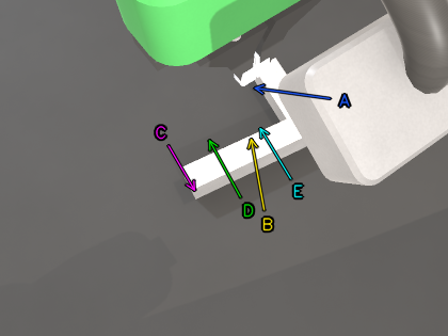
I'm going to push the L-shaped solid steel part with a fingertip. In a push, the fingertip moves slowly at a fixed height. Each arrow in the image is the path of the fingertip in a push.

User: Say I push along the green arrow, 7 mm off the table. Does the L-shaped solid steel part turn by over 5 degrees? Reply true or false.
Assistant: true
